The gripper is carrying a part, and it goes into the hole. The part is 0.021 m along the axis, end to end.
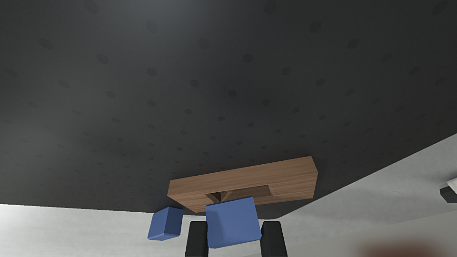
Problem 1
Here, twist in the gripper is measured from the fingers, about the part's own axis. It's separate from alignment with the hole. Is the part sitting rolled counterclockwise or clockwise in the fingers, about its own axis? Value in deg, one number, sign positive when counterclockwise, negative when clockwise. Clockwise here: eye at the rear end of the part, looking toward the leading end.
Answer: +9
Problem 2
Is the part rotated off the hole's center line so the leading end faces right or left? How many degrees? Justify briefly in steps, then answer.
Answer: Leading end at x=230, y=202
20 mm back along its center line: x=236, y=242
If it were straight, that would be at x=231, y=242
The difference has a component of 4.6 px right
At about 1.9 px/mm, that's 4.6 / 1.9 = 2.4 mm
Its rear end leans asin(2.4 / 20) = 7° that way, so its leading end points left
Answer: Left, 7°
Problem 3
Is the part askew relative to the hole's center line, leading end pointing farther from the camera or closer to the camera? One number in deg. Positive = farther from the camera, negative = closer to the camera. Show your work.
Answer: If it were straight, the part would be seen about 73° from end-on
It's seen about 77° from end-on
Its rear end leans 77 - 73 = 4° farther from the camera, so its leading end points closer to the camera
Answer: -4
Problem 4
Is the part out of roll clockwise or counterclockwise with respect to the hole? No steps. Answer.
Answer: Clockwise
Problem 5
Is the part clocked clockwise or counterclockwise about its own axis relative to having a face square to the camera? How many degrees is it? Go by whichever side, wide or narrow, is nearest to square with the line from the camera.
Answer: Counterclockwise, 6°
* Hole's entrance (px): x=241, y=196
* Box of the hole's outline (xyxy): [208, 186, 272, 205]
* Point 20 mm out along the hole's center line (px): x=244, y=235
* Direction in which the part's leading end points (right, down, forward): [-0.15, -0.79, 0.60]
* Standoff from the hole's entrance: 2.9 mm
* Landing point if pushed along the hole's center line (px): x=230, y=197
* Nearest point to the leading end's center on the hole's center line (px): x=242, y=201
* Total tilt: 8°
